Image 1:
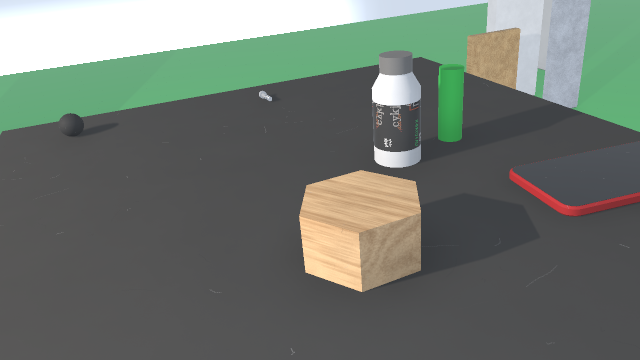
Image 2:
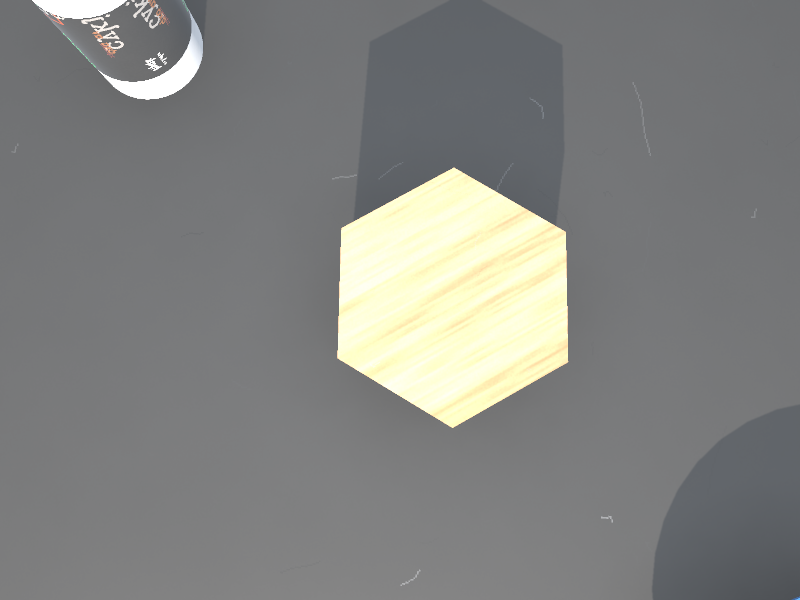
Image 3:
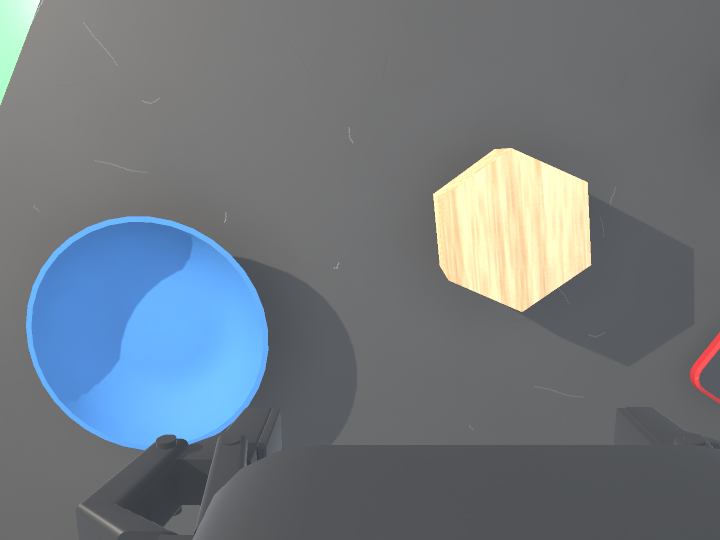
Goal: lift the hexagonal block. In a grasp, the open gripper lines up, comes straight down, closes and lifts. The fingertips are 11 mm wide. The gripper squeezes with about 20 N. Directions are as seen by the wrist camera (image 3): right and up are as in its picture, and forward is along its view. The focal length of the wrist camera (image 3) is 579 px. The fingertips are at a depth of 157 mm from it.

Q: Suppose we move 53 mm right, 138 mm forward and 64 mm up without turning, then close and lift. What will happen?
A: It's held firmly, and lifts cleanly.

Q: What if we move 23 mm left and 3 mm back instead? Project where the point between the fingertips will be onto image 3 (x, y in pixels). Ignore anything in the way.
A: (361, 430)

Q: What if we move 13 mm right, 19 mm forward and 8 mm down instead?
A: (480, 438)

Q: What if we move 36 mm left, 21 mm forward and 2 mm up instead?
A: (318, 402)
